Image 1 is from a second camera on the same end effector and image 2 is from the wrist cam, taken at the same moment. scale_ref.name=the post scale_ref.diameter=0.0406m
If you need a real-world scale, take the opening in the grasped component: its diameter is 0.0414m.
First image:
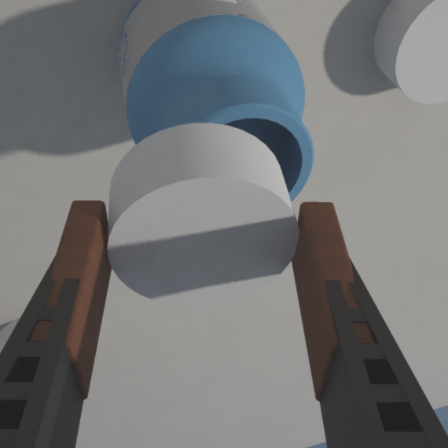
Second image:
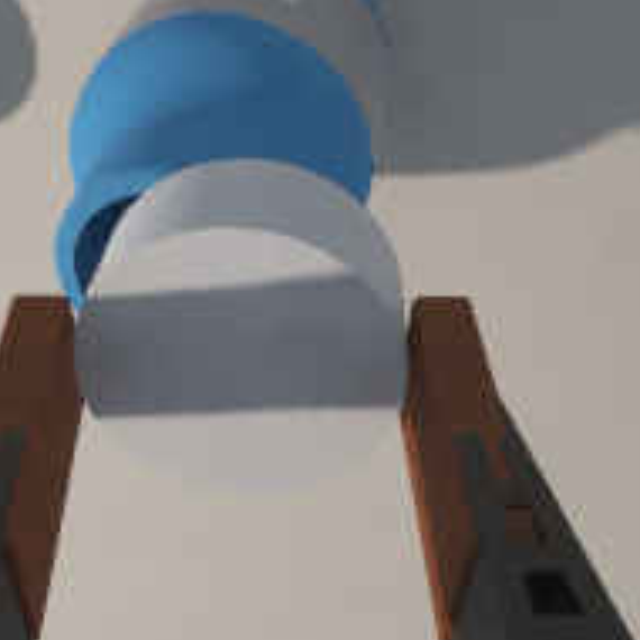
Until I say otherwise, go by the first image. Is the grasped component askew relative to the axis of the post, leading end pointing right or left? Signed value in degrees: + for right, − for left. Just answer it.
6
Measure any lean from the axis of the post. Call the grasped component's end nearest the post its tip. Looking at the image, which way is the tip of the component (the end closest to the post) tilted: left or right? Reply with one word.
right
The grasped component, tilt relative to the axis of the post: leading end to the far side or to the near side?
near side
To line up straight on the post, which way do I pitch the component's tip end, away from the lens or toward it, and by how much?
Away from the lens, 3°
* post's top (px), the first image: (243, 172)
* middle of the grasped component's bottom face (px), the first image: (197, 194)
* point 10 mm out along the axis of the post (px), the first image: (252, 194)
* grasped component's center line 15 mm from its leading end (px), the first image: (202, 235)
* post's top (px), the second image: (172, 282)
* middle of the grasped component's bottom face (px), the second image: (251, 296)
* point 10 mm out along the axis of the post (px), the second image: (156, 321)
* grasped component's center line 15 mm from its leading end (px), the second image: (240, 354)
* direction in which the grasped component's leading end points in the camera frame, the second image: [0.11, -0.61, 0.79]
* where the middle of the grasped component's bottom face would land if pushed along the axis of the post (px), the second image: (256, 279)
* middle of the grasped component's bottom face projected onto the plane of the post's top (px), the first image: (194, 185)
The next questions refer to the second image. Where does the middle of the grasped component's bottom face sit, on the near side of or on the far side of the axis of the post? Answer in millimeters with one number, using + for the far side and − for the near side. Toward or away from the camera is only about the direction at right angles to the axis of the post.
-6.2
